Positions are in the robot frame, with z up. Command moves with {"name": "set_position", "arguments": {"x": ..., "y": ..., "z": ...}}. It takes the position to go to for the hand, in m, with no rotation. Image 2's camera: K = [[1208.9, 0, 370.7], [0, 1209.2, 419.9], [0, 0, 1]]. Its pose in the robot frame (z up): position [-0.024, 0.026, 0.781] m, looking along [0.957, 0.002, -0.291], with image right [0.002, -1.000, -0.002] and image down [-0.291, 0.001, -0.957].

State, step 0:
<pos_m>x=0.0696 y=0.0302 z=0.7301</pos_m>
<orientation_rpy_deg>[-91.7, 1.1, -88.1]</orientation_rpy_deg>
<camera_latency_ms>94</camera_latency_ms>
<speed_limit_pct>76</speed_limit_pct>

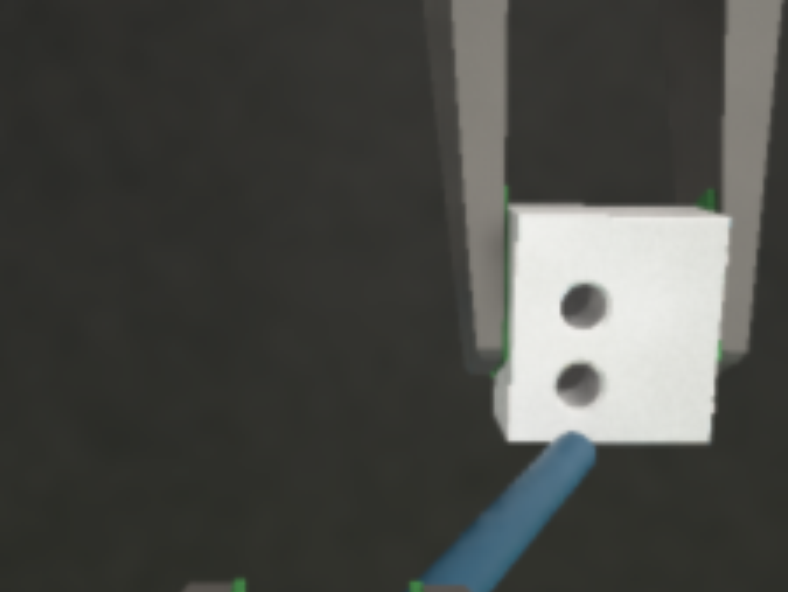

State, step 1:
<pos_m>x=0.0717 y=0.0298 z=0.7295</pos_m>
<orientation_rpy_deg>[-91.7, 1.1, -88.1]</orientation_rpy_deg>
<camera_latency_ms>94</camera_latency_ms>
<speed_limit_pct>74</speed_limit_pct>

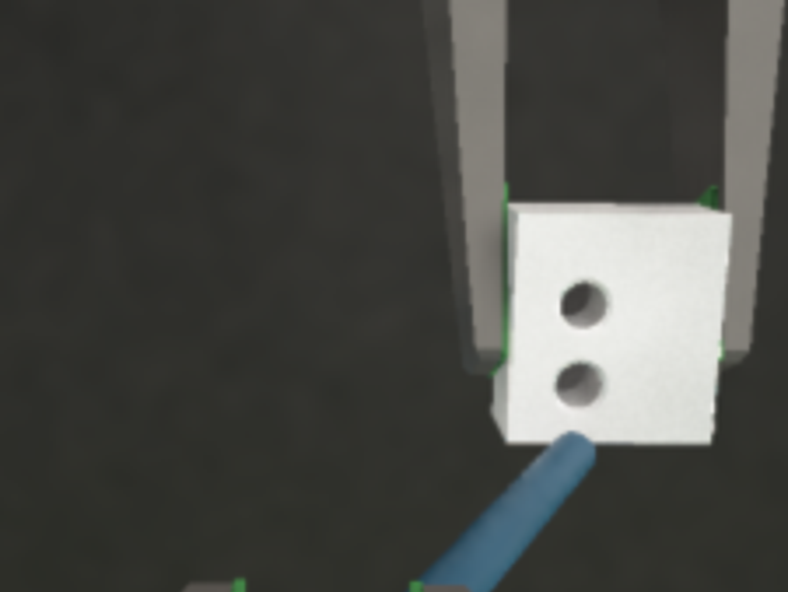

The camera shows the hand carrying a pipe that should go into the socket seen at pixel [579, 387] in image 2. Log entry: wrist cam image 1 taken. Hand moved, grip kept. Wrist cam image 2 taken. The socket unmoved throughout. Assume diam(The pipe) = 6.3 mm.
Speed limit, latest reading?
74%

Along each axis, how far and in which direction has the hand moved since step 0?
x=0.0021 y=-0.0004 z=-0.0006

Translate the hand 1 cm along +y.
{"name": "set_position", "arguments": {"x": 0.0717, "y": 0.0398, "z": 0.7295}}
